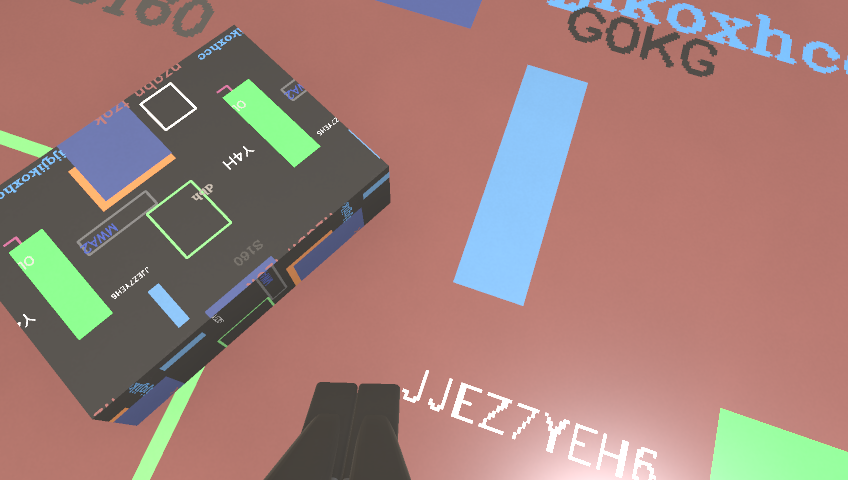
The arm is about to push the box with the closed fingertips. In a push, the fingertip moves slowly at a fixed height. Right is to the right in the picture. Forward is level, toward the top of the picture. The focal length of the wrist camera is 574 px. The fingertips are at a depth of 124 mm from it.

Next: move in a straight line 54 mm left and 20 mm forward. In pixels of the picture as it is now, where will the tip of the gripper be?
(123, 304)

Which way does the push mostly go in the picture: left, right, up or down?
left

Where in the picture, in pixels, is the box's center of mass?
(188, 212)

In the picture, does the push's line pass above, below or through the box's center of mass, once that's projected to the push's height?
Below it

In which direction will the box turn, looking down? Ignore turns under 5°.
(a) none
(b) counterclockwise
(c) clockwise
c

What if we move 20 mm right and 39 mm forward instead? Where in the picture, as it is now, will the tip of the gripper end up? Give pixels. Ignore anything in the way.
(446, 230)
